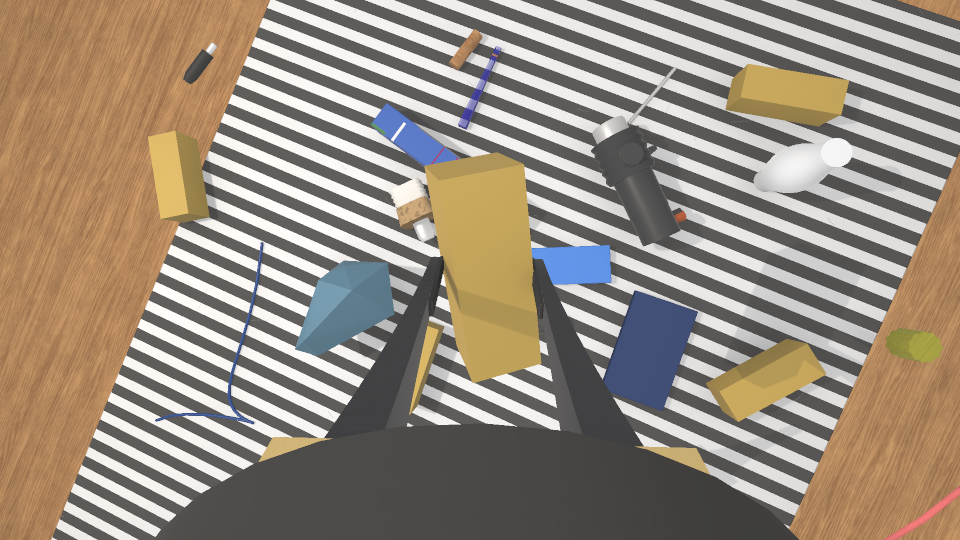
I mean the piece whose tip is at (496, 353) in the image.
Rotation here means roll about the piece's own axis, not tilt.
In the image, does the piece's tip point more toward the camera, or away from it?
away

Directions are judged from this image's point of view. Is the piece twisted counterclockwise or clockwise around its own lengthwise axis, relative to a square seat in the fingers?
counterclockwise

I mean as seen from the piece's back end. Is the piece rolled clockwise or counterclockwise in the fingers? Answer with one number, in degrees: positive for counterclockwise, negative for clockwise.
17
